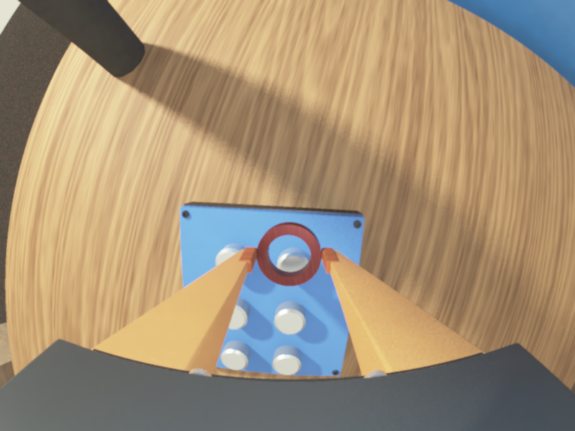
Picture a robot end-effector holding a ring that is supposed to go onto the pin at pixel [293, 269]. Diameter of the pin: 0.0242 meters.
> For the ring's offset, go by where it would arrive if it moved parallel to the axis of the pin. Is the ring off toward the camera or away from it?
toward
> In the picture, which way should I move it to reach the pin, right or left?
right
